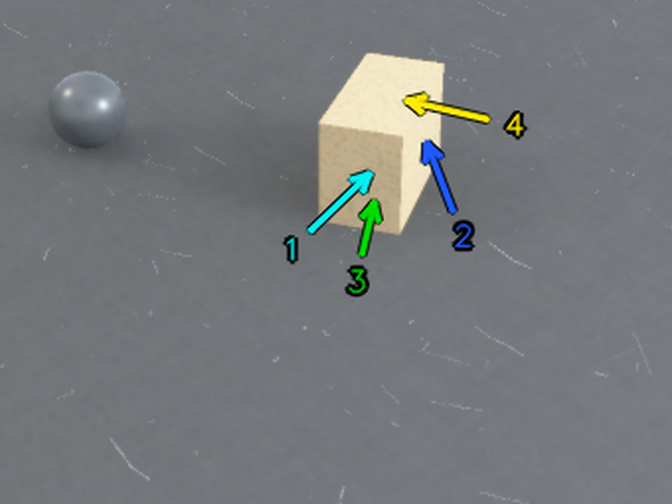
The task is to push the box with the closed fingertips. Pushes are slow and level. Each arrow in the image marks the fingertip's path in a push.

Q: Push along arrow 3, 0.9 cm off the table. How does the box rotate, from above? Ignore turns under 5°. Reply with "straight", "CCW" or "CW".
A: straight
